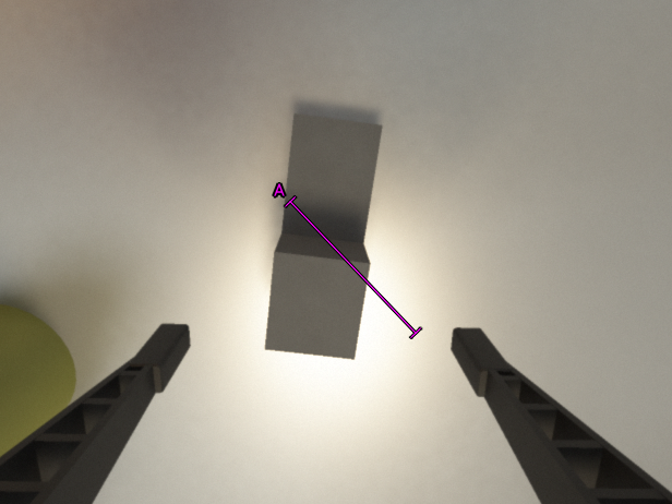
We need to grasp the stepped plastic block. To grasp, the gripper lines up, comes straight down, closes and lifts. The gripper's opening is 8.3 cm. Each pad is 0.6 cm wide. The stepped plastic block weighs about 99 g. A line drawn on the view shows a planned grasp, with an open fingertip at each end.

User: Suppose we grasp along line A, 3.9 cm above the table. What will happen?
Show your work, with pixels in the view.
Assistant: Open fingertips: (290, 201) and (415, 332)
Way in: clear.
The fingers overlap it by 0.5 cm from their tips.
They meet a corner or a slope.
That's too steep for friction to hold.
Answer: It slips out as the fingers close.
